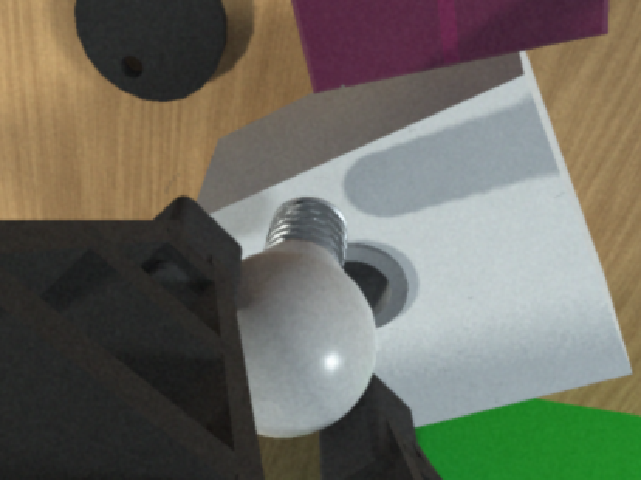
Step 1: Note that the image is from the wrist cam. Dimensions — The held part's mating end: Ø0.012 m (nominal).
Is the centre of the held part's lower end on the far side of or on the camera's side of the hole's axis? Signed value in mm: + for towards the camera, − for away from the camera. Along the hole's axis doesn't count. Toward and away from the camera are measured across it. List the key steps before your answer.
Leading end at (309, 228), hole at (350, 292)
Gap along the axis ≈ 4.8 mm
Pushed straight in, it lands at (312, 210)
Its miss has a component of 77.0 px towards the camera
Scale that way ≈ 4.94 px/mm
Offset = 77.0 / 4.94 = 15.6 mm
Final answer: 15.6

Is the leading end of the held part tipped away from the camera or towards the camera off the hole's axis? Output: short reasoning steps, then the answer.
Leading end at (309, 228)
30 mm back along its center line: (278, 364)
If it were straight, that would be at (286, 372)
The difference has a component of 6.3 px towards the camera
At about 5.61 px/mm, that's 6.3 / 5.61 = 1.1 mm
Its tail end leans asin(1.1 / 30) = 2° that way, so its leading end points away from the camera
Final answer: away

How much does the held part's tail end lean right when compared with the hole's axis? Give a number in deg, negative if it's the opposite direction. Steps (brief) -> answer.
Leading end at (309, 228)
30 mm back along its center line: (278, 364)
If it were straight, that would be at (286, 372)
The difference has a component of 9.1 px left
At about 8.15 px/mm, that's 9.1 / 8.15 = 1.1 mm
Its tail end leans asin(1.1 / 30) = 2° that way, so its leading end points right
Final answer: -2

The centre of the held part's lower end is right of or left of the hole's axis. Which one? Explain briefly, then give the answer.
Leading end at (309, 228), hole at (350, 292)
Gap along the axis ≈ 4.8 mm
Pushed straight in, it lands at (312, 210)
Its miss has a component of 47.4 px left
Scale that way ≈ 6.17 px/mm
Offset = 47.4 / 6.17 = 7.7 mm
Final answer: left
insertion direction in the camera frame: [0.14, -0.71, 0.69]
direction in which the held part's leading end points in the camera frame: [0.17, -0.68, 0.72]
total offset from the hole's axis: 17.4 mm
